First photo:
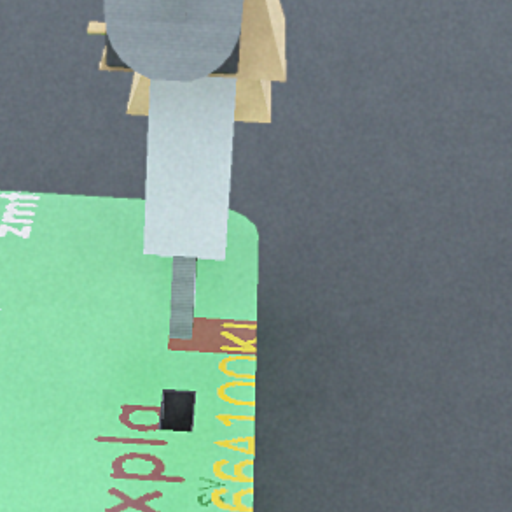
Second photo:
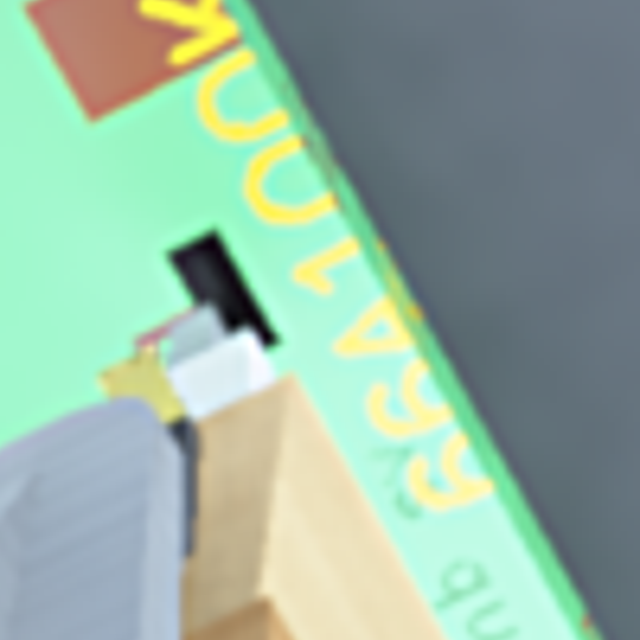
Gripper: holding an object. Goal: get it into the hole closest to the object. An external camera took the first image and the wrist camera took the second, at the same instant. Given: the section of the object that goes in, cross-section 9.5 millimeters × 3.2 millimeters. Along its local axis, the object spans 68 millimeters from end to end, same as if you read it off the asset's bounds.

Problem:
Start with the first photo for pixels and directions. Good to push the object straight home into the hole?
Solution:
Yes. It's lined up and straight, so guide it straight in.
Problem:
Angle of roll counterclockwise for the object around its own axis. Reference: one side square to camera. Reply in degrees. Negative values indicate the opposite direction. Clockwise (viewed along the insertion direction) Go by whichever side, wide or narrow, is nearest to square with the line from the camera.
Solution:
-1
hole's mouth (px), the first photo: (177, 410)
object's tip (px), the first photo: (181, 323)
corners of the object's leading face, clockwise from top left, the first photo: (173, 307), (193, 308), (191, 339), (169, 338)
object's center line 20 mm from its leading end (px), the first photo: (188, 195)
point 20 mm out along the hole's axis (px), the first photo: (183, 289)
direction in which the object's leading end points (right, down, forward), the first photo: [-0.05, 0.87, 0.48]
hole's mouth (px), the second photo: (223, 298)
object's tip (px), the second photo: (220, 366)
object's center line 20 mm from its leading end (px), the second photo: (216, 478)
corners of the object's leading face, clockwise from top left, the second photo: (173, 324), (209, 305), (268, 407), (232, 426)
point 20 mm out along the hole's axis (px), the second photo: (219, 393)
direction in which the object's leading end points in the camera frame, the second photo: [0.00, -0.22, 0.98]
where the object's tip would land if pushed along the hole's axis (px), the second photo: (223, 298)
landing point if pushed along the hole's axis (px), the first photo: (177, 410)
